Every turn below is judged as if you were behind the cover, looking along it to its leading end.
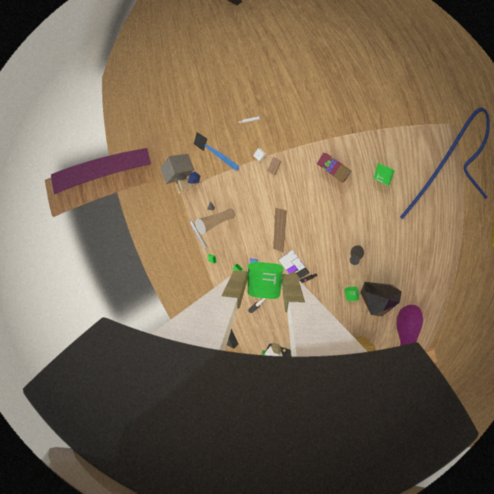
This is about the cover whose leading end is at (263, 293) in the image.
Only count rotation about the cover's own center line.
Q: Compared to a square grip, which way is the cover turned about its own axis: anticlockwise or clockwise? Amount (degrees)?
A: clockwise, 4 degrees
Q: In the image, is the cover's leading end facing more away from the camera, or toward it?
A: away
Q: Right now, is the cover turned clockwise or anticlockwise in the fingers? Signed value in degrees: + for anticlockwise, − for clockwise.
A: -4
